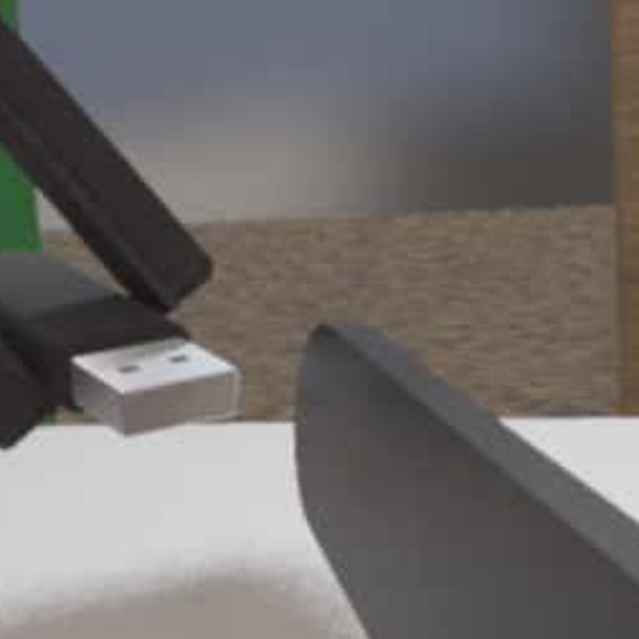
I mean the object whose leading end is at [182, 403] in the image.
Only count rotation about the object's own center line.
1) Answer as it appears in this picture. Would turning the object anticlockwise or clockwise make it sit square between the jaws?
anticlockwise

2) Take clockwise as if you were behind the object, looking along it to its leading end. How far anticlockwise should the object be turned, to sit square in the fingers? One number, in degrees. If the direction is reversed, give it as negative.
-31

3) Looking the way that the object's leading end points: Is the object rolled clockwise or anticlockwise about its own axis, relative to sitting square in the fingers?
anticlockwise

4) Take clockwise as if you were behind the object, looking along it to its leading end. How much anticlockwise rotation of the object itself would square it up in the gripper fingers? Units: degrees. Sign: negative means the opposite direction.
-31
